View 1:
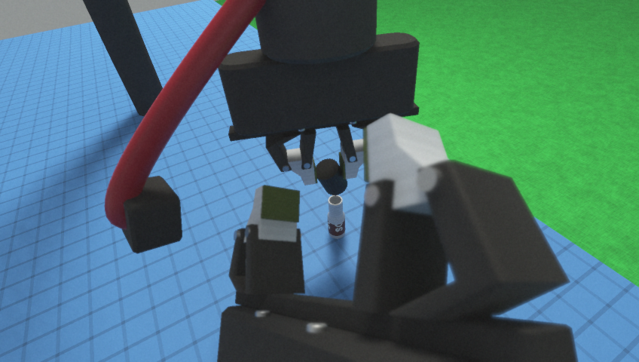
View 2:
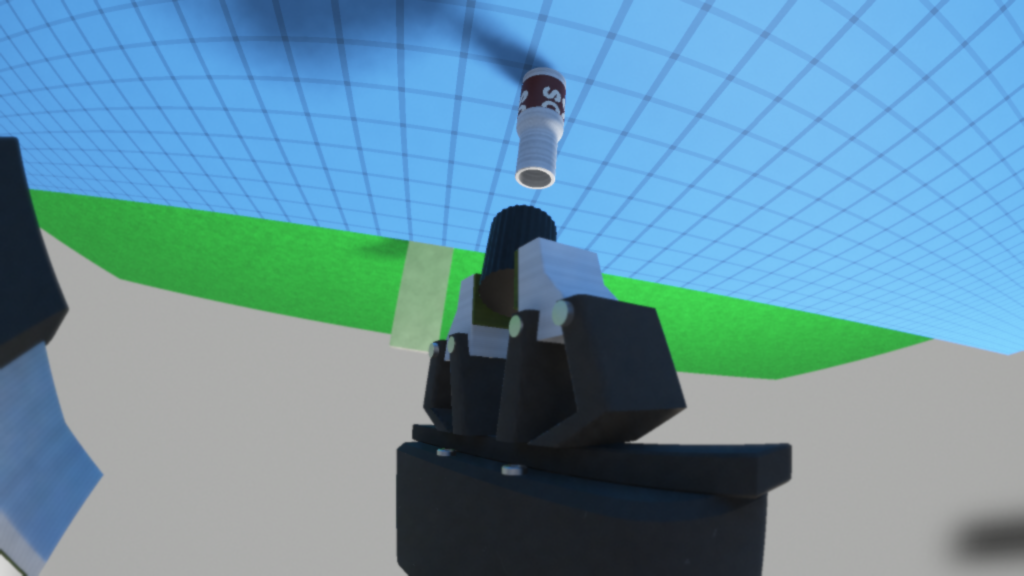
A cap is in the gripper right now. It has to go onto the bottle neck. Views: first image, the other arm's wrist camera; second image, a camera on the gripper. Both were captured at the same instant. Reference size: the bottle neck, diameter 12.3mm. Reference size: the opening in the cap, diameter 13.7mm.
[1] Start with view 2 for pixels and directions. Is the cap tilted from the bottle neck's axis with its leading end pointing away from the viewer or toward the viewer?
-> away
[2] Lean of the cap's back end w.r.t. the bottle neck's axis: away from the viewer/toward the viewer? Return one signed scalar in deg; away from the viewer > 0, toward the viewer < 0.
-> -22
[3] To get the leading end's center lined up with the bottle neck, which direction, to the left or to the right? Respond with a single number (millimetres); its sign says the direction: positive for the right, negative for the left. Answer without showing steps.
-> +1.7
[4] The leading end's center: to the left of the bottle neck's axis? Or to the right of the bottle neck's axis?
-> left
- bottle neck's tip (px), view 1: (335, 199)
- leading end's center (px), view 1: (336, 185)
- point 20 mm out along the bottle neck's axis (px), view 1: (334, 182)
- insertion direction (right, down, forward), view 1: [0.07, 0.74, 0.67]
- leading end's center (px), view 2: (523, 230)
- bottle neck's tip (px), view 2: (534, 178)
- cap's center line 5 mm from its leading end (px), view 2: (522, 242)
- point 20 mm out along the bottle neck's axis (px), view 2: (528, 237)
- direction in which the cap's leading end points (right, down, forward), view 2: [0.09, -0.75, 0.66]
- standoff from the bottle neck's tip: 17.9 mm
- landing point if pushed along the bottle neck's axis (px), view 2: (529, 178)
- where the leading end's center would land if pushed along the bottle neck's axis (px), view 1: (337, 200)
